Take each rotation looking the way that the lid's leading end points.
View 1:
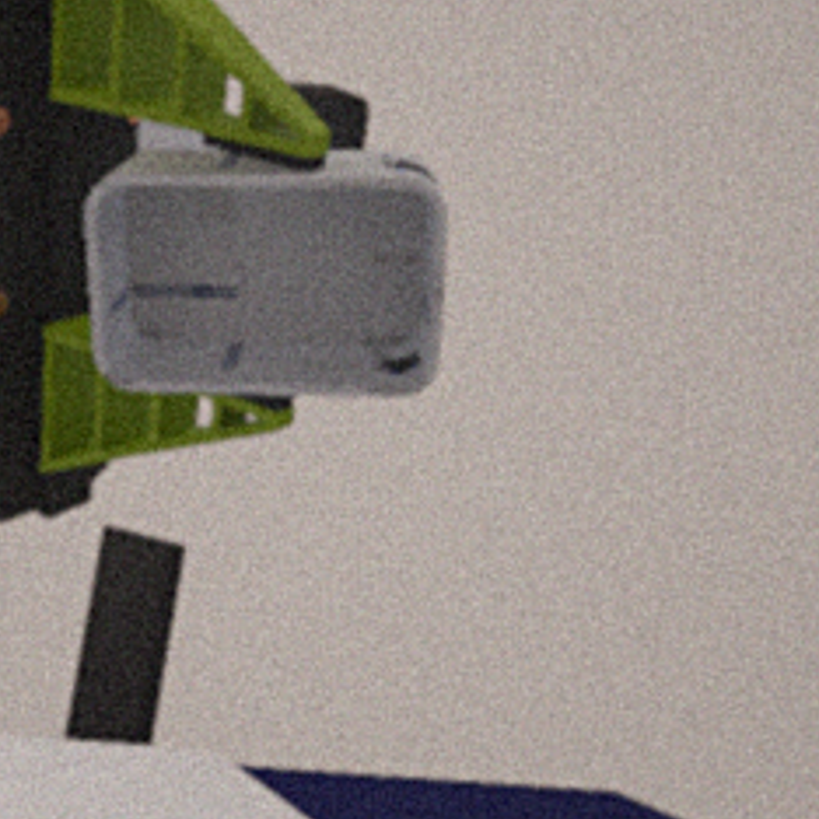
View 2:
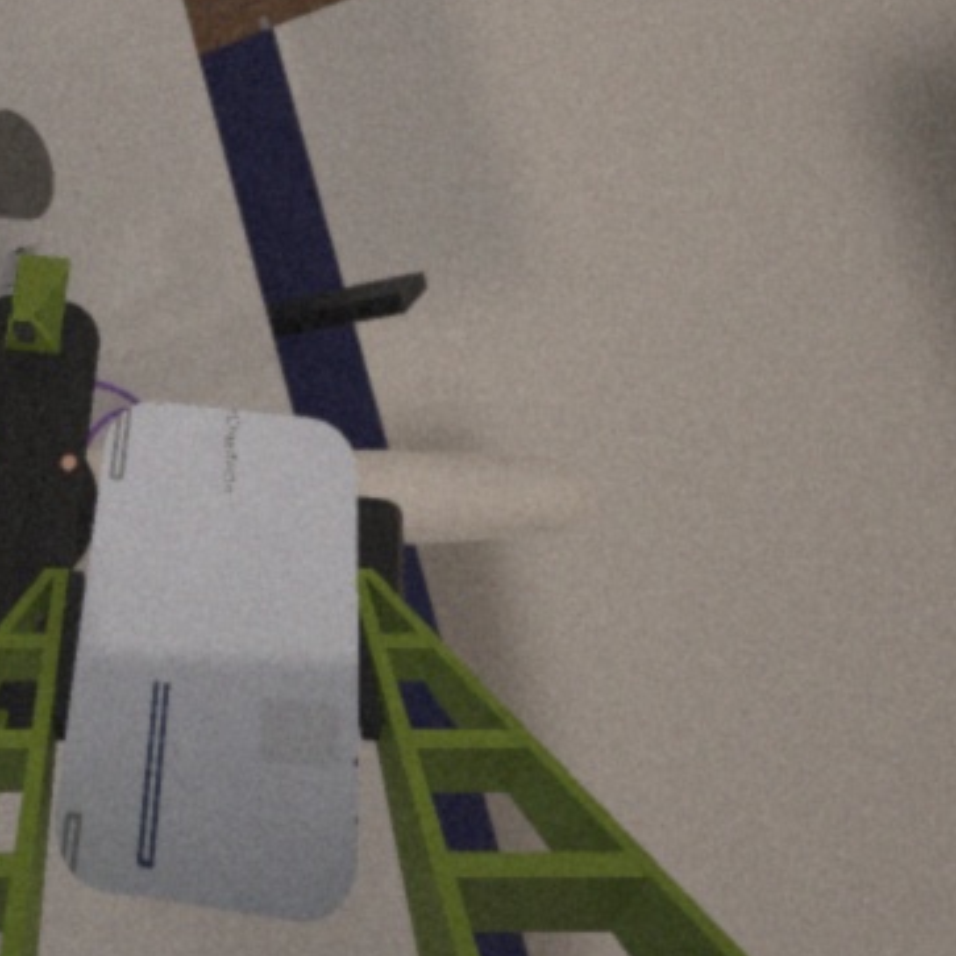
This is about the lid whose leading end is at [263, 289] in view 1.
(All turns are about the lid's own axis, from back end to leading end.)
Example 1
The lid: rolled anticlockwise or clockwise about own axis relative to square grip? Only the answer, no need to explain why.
clockwise
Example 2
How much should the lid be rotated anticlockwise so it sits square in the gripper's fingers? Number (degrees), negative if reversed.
+6.3
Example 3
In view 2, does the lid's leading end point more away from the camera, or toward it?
away
